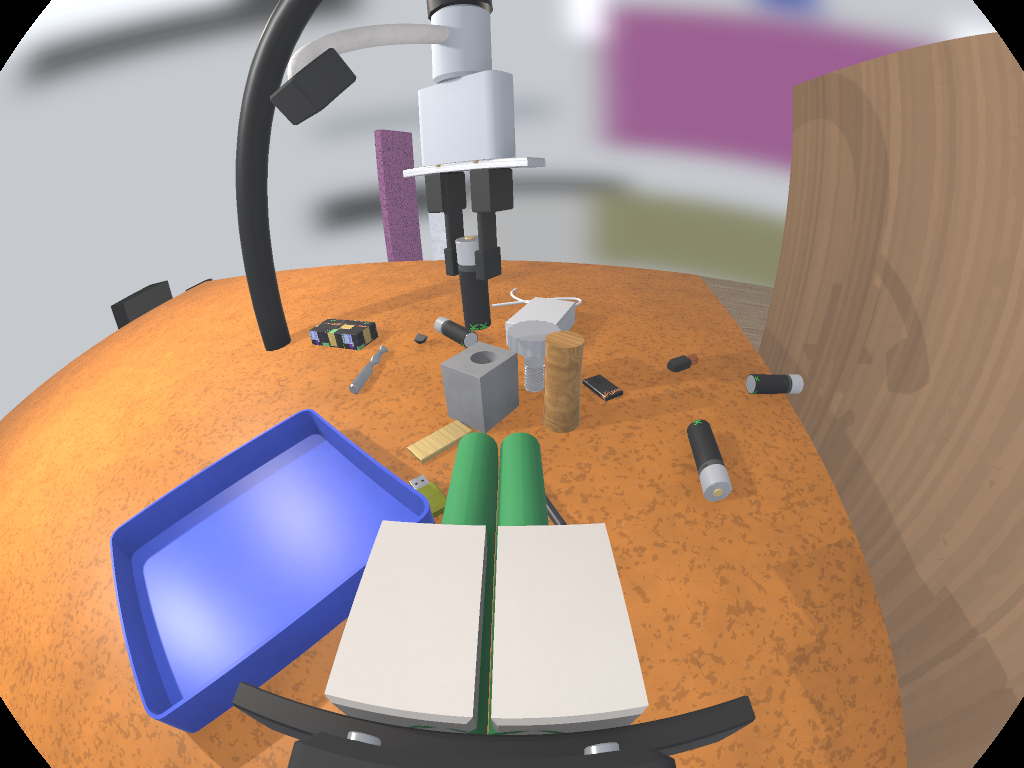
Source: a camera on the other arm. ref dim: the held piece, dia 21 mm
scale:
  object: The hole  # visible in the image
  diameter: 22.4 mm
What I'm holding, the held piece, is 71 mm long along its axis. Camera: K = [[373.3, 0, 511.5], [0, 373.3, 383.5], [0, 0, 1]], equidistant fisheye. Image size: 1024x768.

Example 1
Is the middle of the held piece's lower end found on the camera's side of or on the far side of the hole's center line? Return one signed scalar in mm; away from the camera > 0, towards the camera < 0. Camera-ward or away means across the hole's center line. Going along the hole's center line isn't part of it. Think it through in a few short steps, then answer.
Bottom at [477, 324], hole at [483, 357]
Gap along the axis ≈ 27.9 mm
Pushed straight in, it lands at [480, 355]
Its miss has a component of 2.0 px away from the camera
Scale that way ≈ 0.56 px/mm
Offset = 2.0 / 0.56 = 3.6 mm
=> 3.6

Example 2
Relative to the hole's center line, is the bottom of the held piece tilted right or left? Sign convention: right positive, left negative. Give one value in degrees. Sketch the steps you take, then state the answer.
Bottom at [477, 324]
50 mm back along its center line: [472, 264]
If it were straight, that would be at [473, 263]
The difference has a component of 1.3 px left
At about 1.35 px/mm, that's 1.3 / 1.35 = 1.0 mm
Its upper end leans asin(1.0 / 50) = 1° that way, so its bottom points right
=> 1
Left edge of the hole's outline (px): [470, 358]
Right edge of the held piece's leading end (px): [491, 323]
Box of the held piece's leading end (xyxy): [464, 318, 491, 330]
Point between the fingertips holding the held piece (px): [473, 274]
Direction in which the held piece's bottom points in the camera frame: [0.04, 0.81, 0.58]
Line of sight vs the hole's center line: 62°
